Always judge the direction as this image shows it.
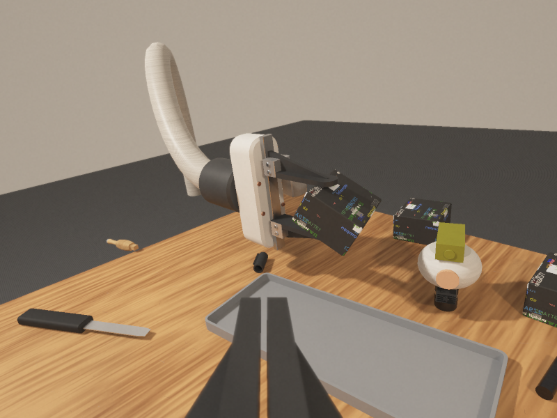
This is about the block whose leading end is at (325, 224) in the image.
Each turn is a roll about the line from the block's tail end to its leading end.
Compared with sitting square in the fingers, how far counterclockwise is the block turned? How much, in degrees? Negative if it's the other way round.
-31
